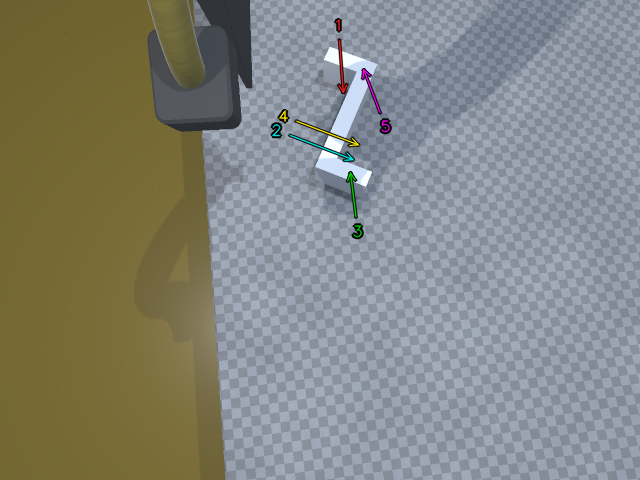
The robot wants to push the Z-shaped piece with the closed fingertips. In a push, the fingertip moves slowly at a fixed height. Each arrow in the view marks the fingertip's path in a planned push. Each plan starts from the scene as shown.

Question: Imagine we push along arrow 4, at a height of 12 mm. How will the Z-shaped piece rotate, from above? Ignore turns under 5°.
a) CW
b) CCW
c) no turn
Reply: b

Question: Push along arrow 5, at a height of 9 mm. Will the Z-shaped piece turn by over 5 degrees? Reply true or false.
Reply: true

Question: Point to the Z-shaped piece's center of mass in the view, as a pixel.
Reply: (345, 122)
